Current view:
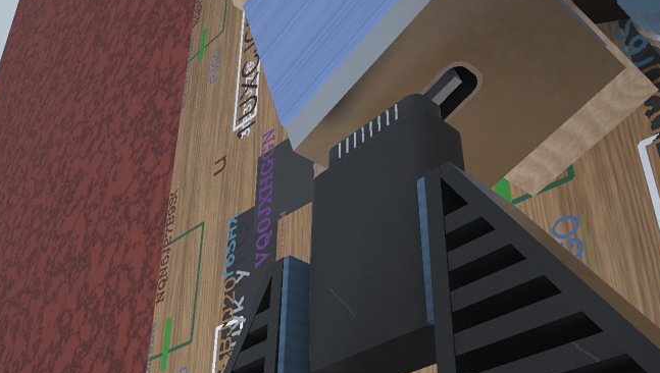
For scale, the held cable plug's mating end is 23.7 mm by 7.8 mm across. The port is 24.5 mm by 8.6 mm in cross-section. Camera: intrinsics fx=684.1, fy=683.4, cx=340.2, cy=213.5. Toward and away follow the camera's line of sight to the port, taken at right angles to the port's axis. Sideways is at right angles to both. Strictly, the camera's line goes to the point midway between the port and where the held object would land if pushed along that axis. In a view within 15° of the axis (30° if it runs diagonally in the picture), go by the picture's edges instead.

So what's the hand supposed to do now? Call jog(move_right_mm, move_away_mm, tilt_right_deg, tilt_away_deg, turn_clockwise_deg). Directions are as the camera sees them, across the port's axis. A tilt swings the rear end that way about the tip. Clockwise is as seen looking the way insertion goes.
jog(9.0, 11.2, 18, -4, 0)
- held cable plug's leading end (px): (382, 132)
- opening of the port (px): (426, 115)
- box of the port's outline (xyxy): [371, 60, 483, 163]
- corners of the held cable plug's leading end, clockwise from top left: (323, 152), (416, 88), (446, 109), (352, 170)
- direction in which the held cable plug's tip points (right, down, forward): [0.00, -0.83, 0.56]
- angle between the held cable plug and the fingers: 0 degrees
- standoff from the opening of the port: 10.4 mm
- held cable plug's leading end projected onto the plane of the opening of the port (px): (366, 99)
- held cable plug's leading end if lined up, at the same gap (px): (444, 147)
